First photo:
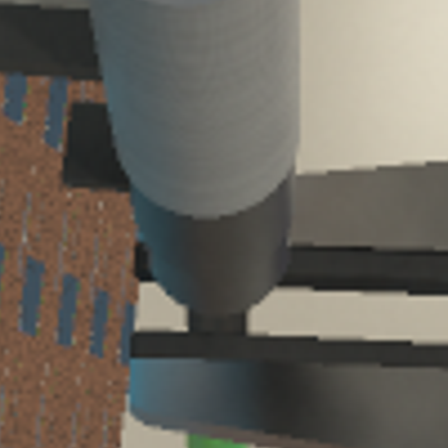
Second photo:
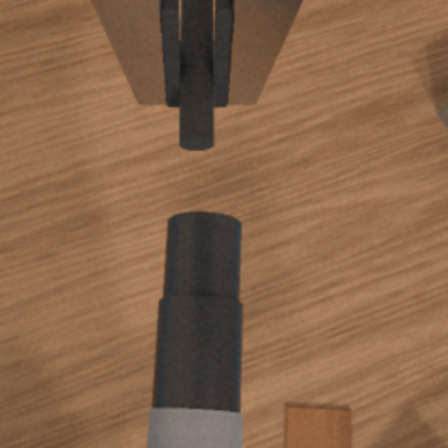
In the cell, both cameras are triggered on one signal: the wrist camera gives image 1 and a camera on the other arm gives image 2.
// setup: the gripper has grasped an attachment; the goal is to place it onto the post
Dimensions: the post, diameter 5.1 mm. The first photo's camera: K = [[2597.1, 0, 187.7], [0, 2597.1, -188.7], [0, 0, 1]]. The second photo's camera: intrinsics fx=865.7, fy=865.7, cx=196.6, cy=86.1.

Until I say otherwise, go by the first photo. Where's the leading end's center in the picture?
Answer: (218, 246)

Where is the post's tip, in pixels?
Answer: (218, 271)

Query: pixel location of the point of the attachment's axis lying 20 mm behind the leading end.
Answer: (209, 152)

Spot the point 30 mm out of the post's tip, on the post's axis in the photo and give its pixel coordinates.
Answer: (218, 155)

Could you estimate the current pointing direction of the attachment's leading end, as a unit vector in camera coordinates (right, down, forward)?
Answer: [0.04, 0.46, 0.89]

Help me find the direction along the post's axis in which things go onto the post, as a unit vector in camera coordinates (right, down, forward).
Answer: [0.01, 0.42, 0.91]

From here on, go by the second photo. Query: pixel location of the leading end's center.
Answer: (204, 221)

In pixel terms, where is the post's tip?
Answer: (196, 144)

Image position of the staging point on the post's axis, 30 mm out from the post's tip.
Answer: (195, 361)

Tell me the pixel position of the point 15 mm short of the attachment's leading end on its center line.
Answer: (199, 332)

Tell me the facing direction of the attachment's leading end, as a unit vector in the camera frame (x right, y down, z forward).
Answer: [0.05, -0.91, 0.41]

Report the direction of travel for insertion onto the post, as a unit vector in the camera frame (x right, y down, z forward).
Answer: [0.00, -0.90, 0.43]

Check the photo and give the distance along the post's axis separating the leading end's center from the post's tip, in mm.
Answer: 11.4

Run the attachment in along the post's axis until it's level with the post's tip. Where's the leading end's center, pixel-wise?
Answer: (204, 144)

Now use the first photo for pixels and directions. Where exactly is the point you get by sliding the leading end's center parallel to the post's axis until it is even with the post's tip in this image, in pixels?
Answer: (218, 286)

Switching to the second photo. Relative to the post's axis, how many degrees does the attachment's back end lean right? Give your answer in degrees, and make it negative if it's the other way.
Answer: -3

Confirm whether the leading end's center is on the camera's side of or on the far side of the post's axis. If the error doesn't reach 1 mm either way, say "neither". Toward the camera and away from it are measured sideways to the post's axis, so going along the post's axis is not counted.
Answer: neither

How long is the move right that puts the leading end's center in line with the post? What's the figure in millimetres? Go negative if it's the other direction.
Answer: -1.1

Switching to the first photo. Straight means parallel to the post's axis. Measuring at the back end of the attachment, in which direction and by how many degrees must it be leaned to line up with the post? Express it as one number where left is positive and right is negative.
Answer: -2°

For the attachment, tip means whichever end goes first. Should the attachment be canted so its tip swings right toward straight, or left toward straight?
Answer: Left

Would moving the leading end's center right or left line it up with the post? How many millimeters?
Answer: 0.0 mm

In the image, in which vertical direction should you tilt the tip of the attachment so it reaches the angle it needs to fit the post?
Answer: Up

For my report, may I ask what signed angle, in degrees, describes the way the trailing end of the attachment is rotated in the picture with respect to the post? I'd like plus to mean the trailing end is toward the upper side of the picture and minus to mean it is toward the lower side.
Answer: +3°
